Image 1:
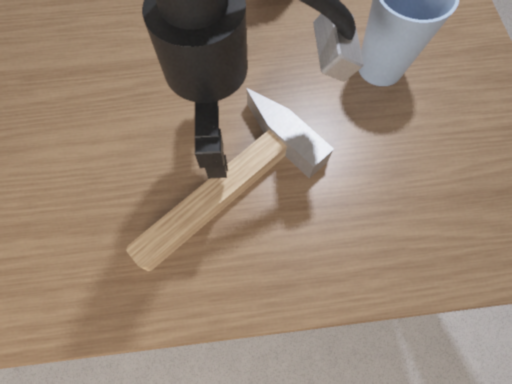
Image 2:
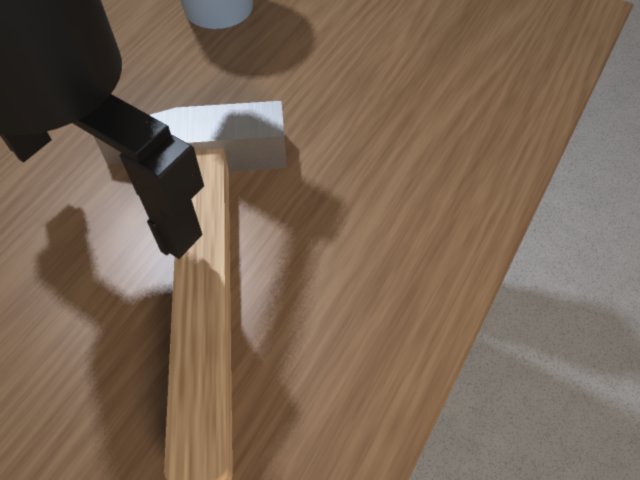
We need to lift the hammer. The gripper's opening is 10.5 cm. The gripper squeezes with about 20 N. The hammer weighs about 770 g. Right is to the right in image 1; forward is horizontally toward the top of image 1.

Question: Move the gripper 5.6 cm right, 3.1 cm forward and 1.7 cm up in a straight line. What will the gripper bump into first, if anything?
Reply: Nothing
